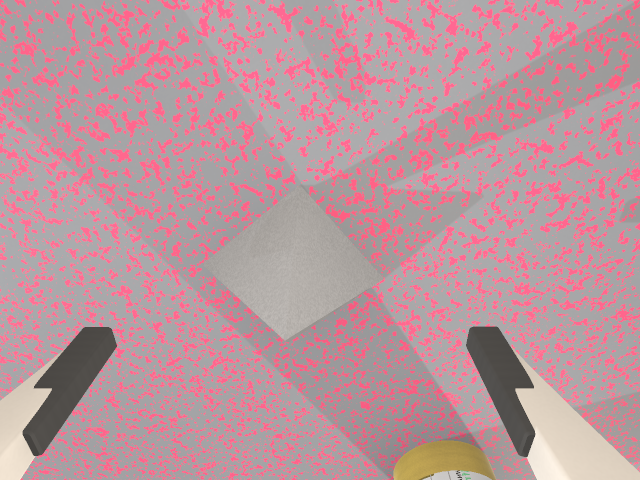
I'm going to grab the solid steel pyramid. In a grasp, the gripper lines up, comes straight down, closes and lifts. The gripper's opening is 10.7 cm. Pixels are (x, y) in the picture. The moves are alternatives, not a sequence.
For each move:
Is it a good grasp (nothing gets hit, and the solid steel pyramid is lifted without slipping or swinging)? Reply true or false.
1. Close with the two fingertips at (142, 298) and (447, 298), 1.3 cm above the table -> false
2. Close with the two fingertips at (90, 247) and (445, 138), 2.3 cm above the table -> false
